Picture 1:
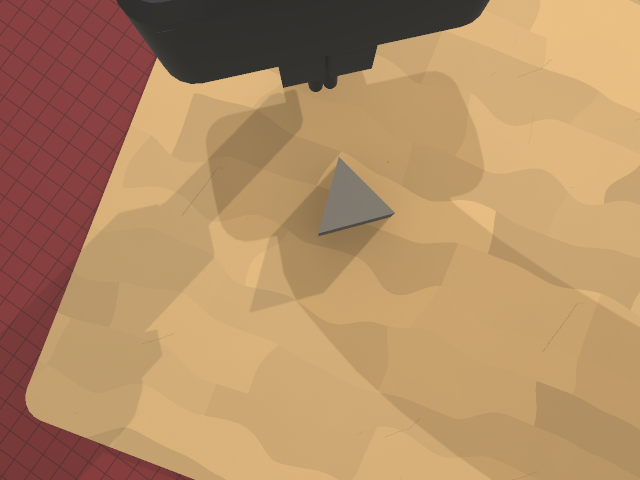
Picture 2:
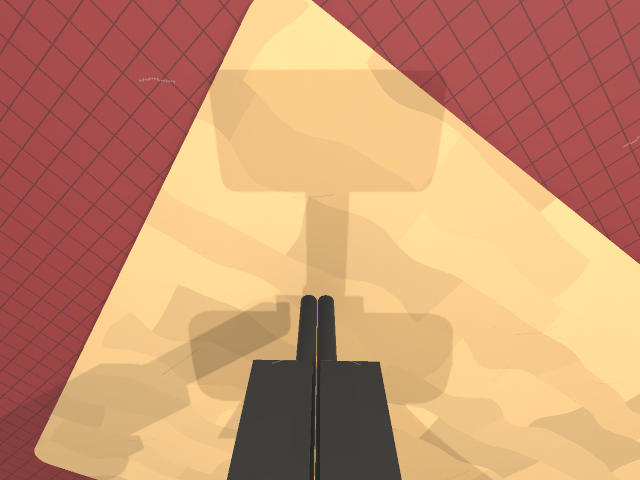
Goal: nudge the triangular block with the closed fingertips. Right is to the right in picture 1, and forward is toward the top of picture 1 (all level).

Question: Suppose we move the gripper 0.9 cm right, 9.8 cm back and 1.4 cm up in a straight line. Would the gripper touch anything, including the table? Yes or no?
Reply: Yes
